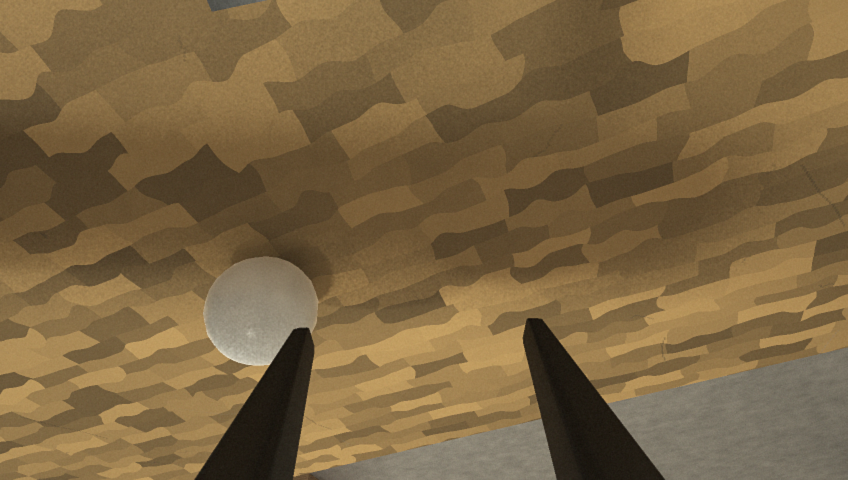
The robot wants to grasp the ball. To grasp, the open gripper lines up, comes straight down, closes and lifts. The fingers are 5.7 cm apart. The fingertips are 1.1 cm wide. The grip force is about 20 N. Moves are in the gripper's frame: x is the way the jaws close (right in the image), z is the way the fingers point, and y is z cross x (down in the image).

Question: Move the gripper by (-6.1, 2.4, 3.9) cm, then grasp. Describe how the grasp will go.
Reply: It's held firmly, and lifts cleanly.

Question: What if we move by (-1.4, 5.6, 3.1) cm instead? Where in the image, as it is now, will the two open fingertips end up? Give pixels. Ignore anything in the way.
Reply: (315, 362) and (454, 356)

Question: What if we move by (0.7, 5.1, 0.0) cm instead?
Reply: (360, 429) and (525, 421)

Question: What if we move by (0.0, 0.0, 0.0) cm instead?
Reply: (311, 338) and (524, 330)
